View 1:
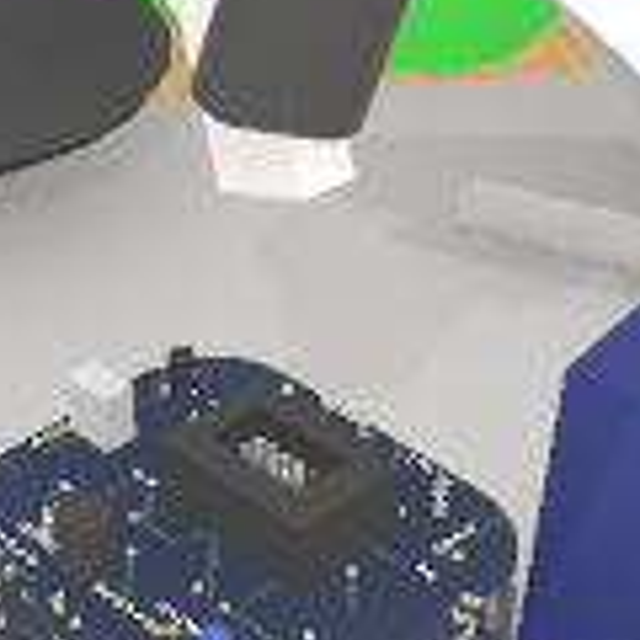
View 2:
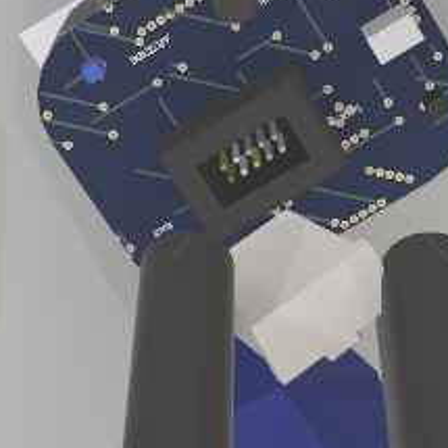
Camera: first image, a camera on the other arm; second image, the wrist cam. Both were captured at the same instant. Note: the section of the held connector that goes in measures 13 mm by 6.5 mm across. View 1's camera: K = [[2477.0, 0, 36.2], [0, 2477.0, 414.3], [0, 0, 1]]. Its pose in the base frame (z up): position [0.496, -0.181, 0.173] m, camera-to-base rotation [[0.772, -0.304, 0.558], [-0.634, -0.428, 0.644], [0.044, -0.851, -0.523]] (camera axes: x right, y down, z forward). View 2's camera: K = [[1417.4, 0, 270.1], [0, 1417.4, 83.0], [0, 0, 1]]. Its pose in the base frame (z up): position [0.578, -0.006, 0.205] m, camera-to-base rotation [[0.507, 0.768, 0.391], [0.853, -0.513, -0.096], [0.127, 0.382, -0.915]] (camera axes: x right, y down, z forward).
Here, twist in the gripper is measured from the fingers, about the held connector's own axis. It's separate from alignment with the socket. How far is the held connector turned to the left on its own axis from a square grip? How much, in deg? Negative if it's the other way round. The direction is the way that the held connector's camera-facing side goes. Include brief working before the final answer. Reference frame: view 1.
Across its tip, its midline runs from (261, 197) to (312, 175)
Square in the fingers, that would run from (254, 194) to (320, 177)
So it's rolled about 31° to the right
Final answer: -31

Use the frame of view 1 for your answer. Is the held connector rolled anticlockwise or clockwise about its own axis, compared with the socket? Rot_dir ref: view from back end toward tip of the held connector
Clockwise

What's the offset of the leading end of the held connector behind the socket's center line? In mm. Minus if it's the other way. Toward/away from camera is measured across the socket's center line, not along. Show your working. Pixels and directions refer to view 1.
View 1: tip at (287, 186), socket at (277, 447)
View 2: tip at (252, 265), socket at (253, 162)
Let g be the gap along the axis, d the offset away from view 1's camera, and s the offset to the right in view 1
s ≈ 1.6 mm
In view 1 it looks 25.1 mm out along the axis: 0.78 g + 0.62 d = 25.1
In view 2 it looks -1.3 mm across the axis (right is positive): 0.95 d - 0.3 s = -1.3
Solving: g = 32.9 mm, d = -0.9 mm
Final answer: -0.9

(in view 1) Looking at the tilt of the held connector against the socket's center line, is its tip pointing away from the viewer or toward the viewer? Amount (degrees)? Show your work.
If it were straight, the held connector would be seen about 58° from end-on
It's seen about 75° from end-on
Its back end leans 75 - 58 = 17° away from the viewer, so its tip points toward the viewer
Final answer: 17° toward

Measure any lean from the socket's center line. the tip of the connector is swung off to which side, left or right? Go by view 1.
right

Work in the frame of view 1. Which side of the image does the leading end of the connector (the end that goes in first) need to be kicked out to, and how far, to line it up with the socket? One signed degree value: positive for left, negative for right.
11°
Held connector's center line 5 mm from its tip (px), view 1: (275, 136)
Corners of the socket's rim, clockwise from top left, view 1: (208, 434), (257, 405), (348, 461), (299, 492)
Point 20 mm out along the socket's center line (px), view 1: (273, 290)
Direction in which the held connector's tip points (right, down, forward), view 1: [0.25, 0.91, 0.32]
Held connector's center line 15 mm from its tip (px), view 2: (304, 299)
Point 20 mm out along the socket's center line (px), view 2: (258, 213)
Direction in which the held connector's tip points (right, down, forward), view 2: [-0.37, -0.11, 0.92]
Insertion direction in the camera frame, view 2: [-0.04, -0.25, 0.97]
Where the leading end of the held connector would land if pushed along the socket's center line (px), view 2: (244, 172)
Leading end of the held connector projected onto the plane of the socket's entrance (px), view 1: (293, 452)

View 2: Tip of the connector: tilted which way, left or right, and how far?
20° to the left
